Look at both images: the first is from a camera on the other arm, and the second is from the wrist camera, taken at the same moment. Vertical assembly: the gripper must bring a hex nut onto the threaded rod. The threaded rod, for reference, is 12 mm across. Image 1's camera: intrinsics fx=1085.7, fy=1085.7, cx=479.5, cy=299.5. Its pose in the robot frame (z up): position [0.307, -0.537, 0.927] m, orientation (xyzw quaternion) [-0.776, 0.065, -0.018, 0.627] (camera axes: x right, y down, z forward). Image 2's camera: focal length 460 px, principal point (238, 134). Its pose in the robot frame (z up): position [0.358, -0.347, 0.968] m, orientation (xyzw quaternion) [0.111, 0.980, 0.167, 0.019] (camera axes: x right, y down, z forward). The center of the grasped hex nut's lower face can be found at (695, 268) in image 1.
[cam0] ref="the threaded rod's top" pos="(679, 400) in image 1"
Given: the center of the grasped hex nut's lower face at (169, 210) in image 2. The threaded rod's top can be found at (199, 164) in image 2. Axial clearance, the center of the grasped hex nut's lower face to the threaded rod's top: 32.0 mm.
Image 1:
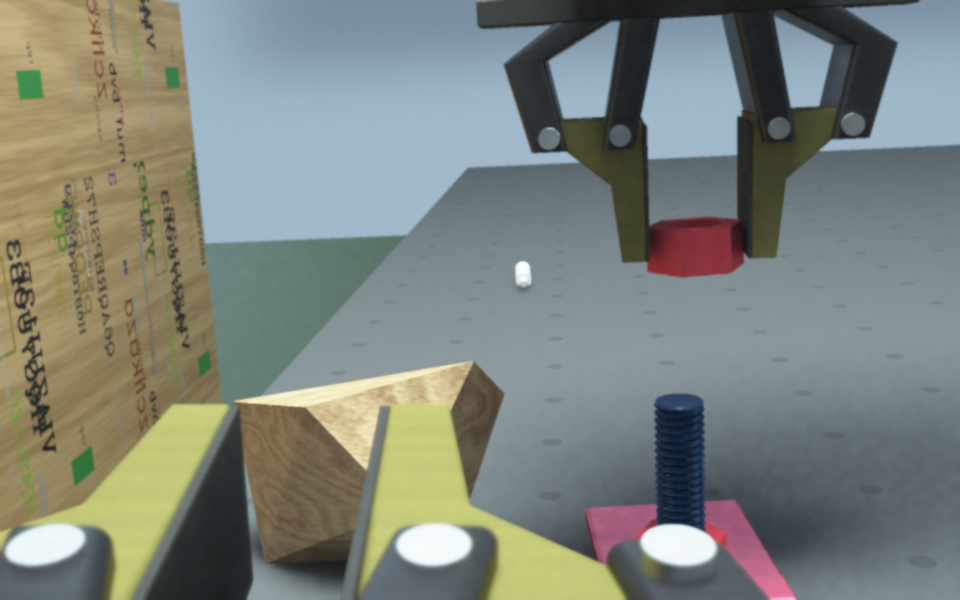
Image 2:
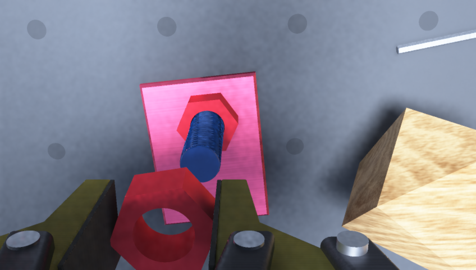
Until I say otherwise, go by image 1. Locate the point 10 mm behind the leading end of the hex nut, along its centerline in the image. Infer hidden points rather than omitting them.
(694, 224)

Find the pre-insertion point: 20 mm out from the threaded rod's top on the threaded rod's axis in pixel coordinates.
(677, 317)

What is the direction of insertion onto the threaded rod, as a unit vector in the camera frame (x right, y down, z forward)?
[0.05, 0.98, 0.21]

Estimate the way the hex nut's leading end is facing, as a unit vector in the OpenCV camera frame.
[0.08, 0.98, 0.20]

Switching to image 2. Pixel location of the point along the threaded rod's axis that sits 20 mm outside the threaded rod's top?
(193, 196)

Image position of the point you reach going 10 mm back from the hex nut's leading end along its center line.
(163, 235)

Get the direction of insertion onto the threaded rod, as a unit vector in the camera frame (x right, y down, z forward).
[0.00, -0.33, 0.94]

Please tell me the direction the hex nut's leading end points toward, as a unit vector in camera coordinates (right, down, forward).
[-0.03, -0.34, 0.94]

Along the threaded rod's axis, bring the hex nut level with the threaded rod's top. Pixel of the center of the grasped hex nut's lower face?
(185, 155)

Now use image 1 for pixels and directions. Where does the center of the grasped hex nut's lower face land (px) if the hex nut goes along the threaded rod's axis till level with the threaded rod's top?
(697, 403)

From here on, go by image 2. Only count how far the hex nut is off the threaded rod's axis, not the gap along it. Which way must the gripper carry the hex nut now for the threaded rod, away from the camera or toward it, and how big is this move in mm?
Away from the camera, 1.8 mm.

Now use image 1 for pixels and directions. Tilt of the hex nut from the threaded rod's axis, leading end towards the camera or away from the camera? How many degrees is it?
0°
